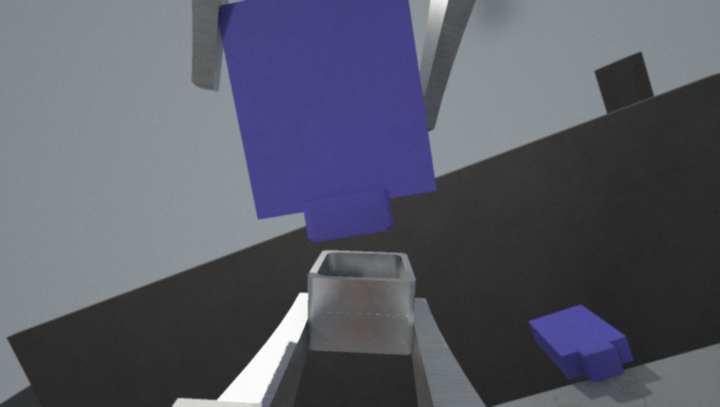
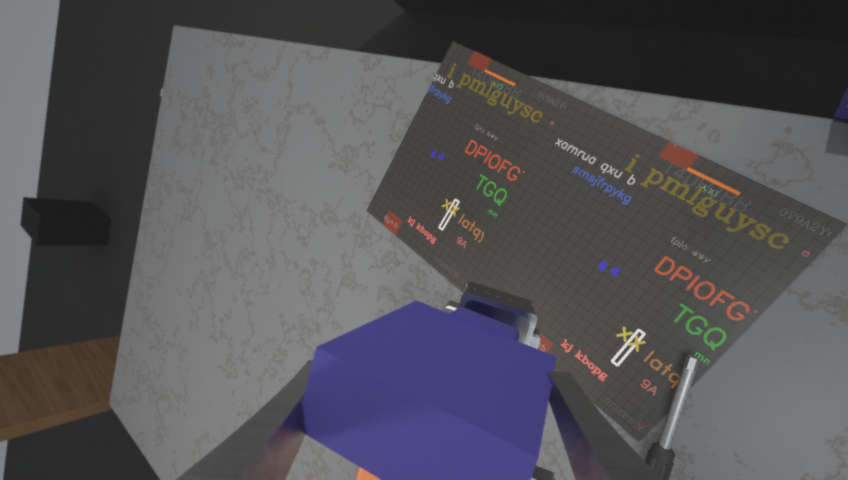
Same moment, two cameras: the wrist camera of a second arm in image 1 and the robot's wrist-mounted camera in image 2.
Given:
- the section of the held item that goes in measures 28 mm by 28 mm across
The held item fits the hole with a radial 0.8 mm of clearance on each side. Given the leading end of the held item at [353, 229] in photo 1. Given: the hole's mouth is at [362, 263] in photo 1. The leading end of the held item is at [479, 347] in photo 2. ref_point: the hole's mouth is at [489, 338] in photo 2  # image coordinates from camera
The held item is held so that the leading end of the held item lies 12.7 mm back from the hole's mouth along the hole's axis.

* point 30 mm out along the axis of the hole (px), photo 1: [365, 180]
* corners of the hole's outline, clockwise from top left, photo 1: [327, 251], [400, 254], [408, 279], [315, 275]
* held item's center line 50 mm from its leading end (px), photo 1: [328, 87]
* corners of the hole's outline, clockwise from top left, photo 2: [466, 297], [531, 318], [511, 379], [448, 357]
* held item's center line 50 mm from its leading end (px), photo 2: [439, 395]
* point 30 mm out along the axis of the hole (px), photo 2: [486, 366]
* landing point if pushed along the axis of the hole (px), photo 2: [480, 336]
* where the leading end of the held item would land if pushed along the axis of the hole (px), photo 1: [352, 263]
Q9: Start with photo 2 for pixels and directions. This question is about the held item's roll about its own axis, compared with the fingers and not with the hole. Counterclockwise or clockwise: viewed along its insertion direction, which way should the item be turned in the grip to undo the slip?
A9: It should be turned counterclockwise in the grip.
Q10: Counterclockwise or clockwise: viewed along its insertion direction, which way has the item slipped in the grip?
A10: It has slipped clockwise in the grip.
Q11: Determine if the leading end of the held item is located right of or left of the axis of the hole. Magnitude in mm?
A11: left, 3.7 mm
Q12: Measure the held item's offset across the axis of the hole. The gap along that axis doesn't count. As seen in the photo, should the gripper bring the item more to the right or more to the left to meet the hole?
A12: It should bring it more to the right.
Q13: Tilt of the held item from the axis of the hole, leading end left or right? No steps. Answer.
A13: right
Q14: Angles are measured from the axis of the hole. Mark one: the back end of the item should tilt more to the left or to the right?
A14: right
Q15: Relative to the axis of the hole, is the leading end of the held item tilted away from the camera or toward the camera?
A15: away
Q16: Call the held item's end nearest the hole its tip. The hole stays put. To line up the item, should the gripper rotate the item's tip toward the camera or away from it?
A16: Rotate the tip 3° toward the camera.
